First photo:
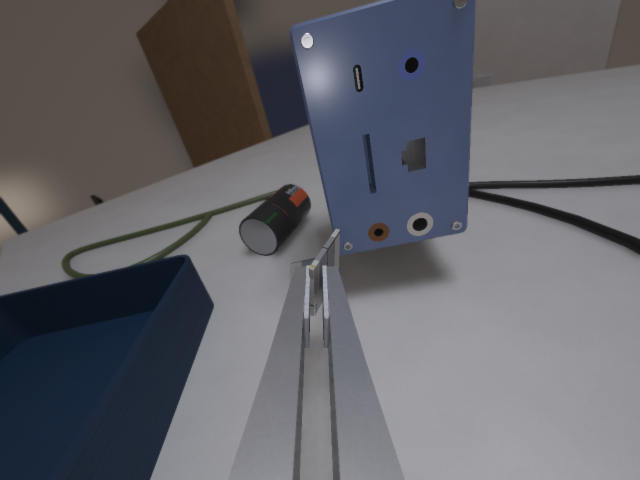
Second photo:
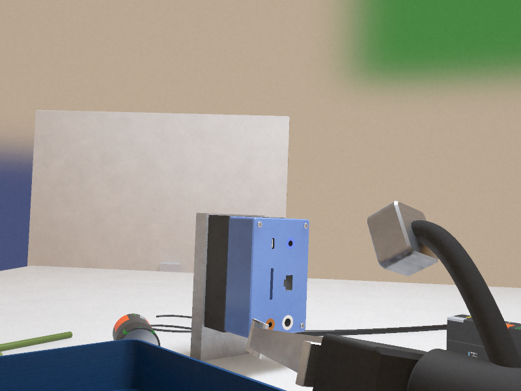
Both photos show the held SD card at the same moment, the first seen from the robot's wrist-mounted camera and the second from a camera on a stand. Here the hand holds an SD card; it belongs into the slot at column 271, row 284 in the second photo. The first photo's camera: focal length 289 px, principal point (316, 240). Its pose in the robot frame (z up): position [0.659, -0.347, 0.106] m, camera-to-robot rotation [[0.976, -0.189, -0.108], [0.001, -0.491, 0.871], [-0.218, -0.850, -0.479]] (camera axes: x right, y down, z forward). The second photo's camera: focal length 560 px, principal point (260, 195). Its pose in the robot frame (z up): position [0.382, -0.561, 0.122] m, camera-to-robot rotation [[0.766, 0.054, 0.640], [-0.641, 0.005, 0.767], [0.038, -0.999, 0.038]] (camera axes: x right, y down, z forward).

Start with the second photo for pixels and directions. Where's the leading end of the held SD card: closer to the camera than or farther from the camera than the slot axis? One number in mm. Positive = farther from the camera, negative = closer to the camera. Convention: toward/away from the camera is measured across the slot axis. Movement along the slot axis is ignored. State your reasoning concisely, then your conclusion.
The second photo: leading end at (250, 334), slot at (271, 284)
The first photo: leading end at (337, 251), slot at (369, 165)
Let g be the gap along the axis, d the offset away from the second photo's camera, and s the offset downward in the second photo
s ≈ 40.7 mm
In the second photo it looks -9.5 mm out along the axis: 0.67 g + 0.74 d - 0.05 s = -9.5
In the first photo it looks -32.6 mm across the axis (right is positive): 0.81 d - 0.59 s = -32.6
Solving: g = 0.6 mm, d = -10.6 mm
Answer: -10.6
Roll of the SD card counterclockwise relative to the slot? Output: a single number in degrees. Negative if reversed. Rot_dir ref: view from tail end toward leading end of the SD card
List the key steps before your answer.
Across its leading end, its midline runs from (246, 350) to (253, 318)
Matched to the slot, that would run from (250, 350) to (250, 318)
So it's rolled about 13° clockwise
Answer: -13
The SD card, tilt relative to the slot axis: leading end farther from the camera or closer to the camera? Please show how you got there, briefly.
If it were straight, the SD card would be seen about 41° from end-on
It's seen about 20° from end-on
Its tail end leans 41 - 20 = 21° closer to the camera, so its leading end points farther from the camera
Answer: Farther
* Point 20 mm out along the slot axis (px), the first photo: (379, 180)
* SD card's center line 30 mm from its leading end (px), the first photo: (313, 290)
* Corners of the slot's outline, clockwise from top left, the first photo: (362, 135), (369, 133), (376, 192), (370, 194)
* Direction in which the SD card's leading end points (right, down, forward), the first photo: [0.37, -0.49, 0.79]
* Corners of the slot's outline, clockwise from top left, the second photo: (270, 268), (273, 268), (272, 299), (269, 299)
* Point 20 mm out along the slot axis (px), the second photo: (288, 287)
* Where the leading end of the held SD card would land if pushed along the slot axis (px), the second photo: (249, 334)
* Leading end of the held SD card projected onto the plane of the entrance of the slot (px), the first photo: (337, 250)
